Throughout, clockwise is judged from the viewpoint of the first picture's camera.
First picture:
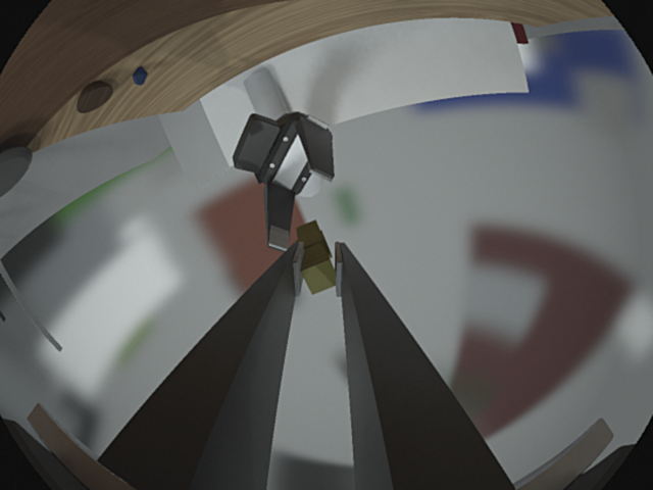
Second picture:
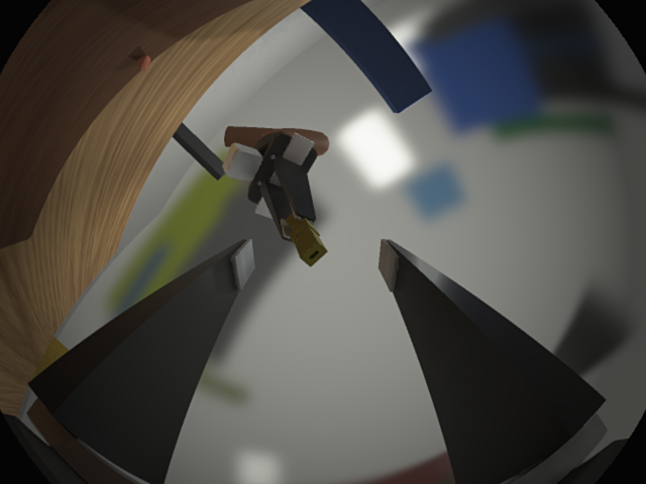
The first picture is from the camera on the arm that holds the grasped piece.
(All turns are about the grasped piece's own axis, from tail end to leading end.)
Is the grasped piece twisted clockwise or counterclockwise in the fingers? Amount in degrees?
Counterclockwise, 20.3 degrees
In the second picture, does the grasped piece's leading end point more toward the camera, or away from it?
Toward
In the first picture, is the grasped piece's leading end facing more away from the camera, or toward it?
Away
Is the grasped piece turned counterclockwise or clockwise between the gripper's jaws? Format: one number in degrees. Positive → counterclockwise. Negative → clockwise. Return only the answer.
20.3
